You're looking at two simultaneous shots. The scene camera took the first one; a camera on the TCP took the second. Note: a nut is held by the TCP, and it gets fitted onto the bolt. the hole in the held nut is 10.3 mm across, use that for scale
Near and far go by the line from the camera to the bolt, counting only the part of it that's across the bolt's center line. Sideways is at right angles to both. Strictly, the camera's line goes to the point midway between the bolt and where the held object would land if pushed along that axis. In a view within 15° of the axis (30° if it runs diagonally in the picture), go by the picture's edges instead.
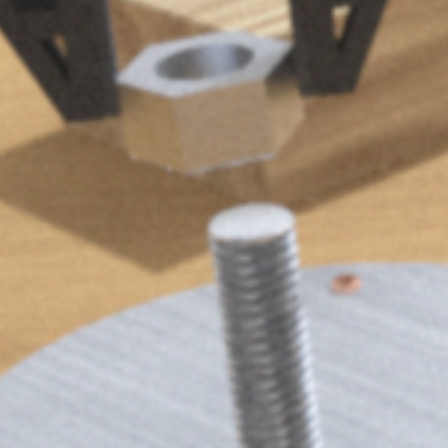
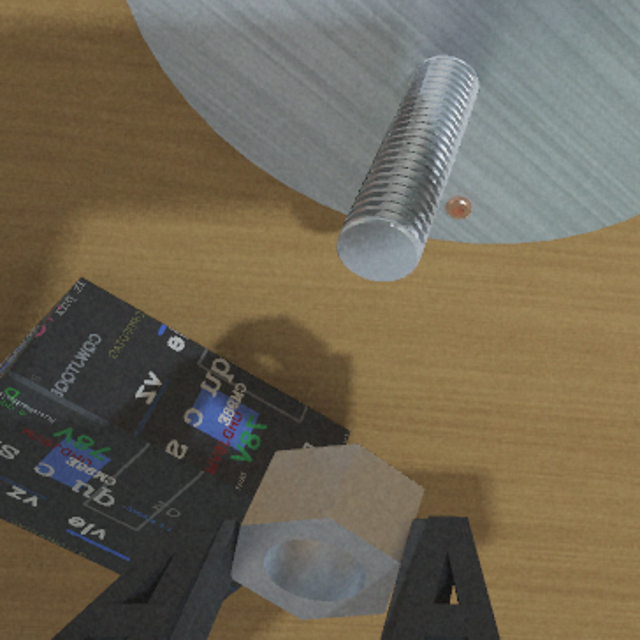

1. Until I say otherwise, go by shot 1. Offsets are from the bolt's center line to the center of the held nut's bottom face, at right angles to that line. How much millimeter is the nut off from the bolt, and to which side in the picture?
2.3 mm to the left
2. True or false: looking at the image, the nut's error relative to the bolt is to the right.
False
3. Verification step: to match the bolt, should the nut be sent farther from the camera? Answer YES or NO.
YES
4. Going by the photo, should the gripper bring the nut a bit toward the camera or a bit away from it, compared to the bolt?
A bit away from the camera, 18.3 mm.
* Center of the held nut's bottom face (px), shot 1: x=217, y=138
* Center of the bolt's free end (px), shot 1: x=250, y=220
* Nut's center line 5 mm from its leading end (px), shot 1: x=209, y=93
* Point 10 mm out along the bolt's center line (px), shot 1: x=240, y=139
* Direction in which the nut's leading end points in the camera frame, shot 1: [0.11, 0.91, 0.40]
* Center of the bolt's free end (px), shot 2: x=377, y=252
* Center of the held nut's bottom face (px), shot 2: x=344, y=493
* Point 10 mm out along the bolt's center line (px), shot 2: x=350, y=317
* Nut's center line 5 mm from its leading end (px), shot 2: x=327, y=537
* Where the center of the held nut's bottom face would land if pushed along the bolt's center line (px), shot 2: x=388, y=364
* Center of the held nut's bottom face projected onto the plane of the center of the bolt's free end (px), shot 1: x=237, y=292
